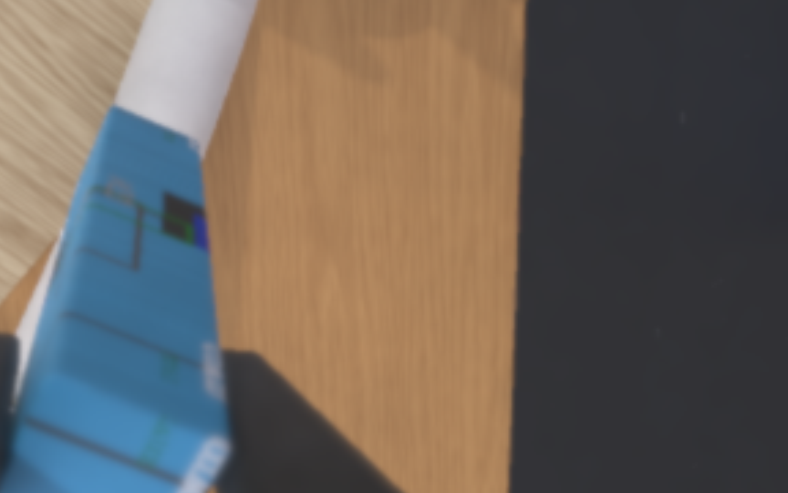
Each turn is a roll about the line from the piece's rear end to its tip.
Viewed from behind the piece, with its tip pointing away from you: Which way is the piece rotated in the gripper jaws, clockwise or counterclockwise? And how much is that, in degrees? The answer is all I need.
Clockwise, 18°

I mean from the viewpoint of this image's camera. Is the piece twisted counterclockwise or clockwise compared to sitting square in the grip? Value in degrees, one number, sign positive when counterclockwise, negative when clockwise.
-18

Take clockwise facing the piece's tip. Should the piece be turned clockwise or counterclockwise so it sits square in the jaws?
Clockwise

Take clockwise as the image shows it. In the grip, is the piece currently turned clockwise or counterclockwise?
Clockwise
